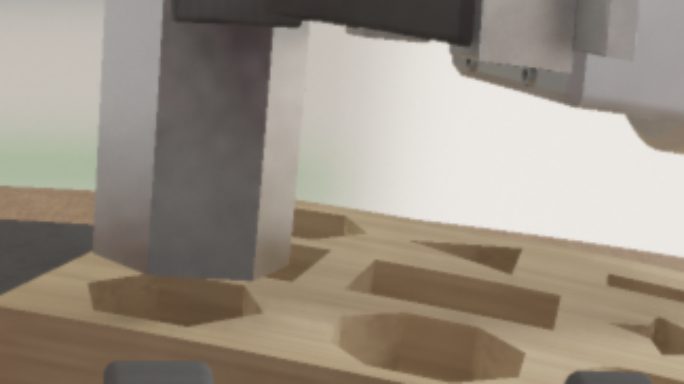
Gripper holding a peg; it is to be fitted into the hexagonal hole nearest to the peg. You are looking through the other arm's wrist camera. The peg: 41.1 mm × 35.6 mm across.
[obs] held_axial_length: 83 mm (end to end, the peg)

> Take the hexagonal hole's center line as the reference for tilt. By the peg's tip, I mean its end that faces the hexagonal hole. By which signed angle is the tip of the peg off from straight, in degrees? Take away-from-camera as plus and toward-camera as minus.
-2.6°

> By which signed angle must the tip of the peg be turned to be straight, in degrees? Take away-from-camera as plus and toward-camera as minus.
+2.6°

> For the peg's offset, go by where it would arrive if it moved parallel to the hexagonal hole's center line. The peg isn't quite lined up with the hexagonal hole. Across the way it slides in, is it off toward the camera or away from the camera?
toward

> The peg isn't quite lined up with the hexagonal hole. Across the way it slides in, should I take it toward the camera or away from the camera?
away

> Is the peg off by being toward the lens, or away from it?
Toward the lens, 7 mm.

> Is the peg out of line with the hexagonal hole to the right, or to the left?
right

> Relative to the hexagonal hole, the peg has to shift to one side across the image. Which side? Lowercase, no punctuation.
left

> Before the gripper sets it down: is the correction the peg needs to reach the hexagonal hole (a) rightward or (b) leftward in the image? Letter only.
b
